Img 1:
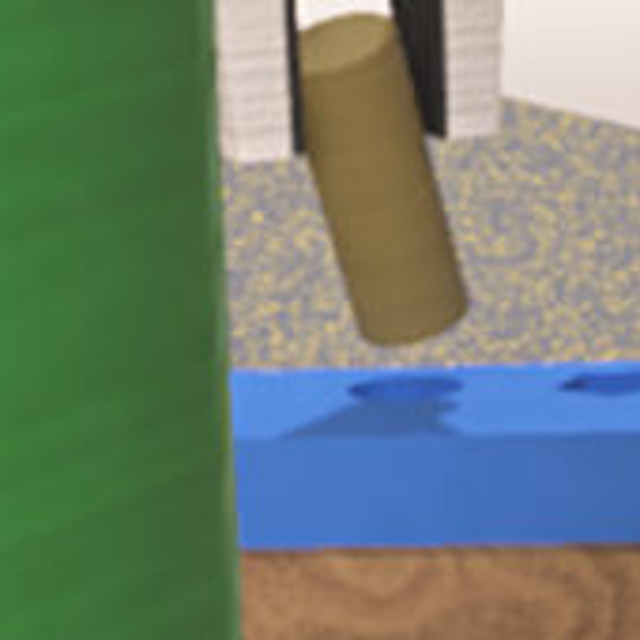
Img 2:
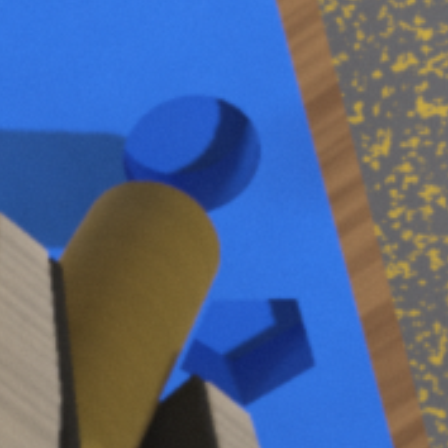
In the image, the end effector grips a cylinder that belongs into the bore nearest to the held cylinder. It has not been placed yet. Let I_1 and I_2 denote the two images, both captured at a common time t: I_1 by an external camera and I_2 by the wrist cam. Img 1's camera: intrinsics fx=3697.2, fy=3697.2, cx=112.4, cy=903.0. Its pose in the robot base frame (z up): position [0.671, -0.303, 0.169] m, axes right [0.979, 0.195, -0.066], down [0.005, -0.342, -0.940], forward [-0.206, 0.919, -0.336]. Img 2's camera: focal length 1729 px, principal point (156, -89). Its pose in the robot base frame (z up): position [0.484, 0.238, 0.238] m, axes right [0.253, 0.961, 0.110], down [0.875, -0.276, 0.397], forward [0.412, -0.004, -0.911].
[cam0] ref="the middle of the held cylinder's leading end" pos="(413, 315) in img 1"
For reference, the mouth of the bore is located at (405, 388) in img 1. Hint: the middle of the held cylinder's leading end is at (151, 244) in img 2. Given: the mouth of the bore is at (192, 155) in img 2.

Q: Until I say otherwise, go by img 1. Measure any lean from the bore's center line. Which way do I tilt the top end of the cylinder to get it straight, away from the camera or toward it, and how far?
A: Away from the camera, 18 degrees
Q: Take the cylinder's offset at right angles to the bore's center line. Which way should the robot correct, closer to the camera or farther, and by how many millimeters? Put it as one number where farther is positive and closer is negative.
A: +7.6 mm
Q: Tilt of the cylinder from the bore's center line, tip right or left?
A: right
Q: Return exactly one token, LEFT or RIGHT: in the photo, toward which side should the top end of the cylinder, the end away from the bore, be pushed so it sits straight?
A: RIGHT
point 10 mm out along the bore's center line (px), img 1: (402, 320)
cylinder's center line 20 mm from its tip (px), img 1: (379, 195)
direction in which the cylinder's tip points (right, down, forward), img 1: [0.29, 0.76, 0.58]
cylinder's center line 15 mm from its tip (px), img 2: (115, 311)
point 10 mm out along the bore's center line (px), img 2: (202, 200)
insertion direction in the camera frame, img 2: [-0.11, -0.40, 0.91]
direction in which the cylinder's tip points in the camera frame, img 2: [0.26, -0.31, 0.91]
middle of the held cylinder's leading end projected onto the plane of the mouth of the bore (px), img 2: (141, 188)
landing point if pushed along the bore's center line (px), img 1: (416, 398)
